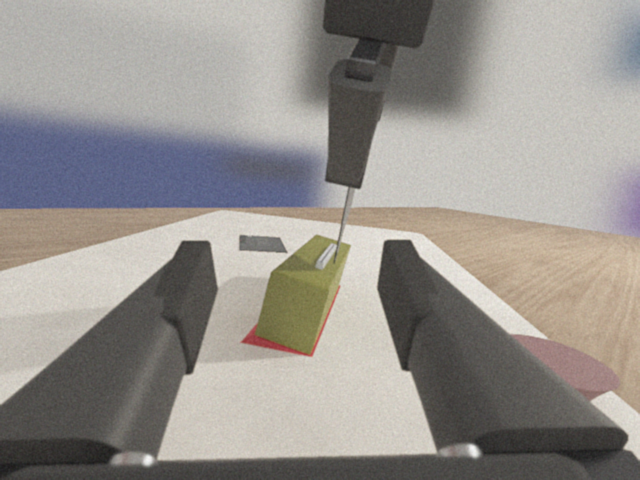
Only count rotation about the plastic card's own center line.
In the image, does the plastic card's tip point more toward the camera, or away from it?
Away
